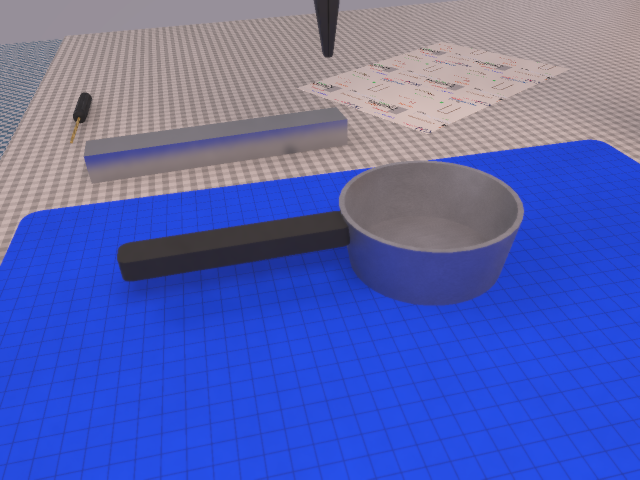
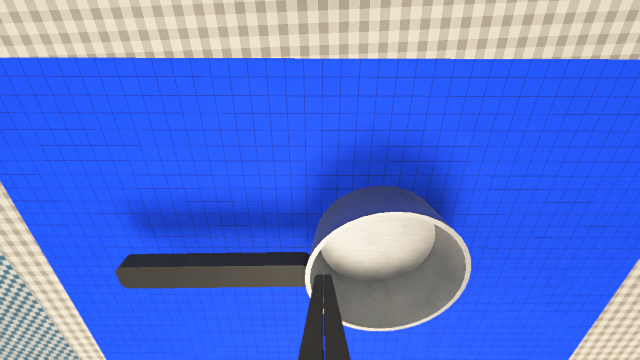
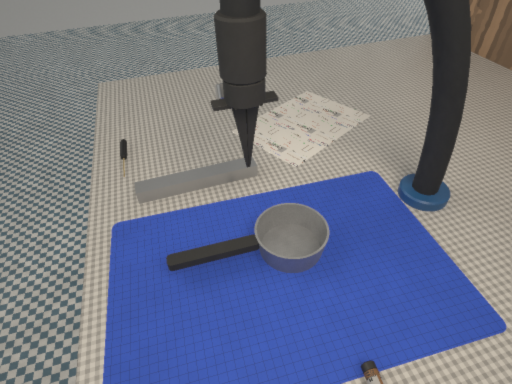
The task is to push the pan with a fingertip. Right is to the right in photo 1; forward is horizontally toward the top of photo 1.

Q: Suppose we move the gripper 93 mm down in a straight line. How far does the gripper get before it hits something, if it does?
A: All the way
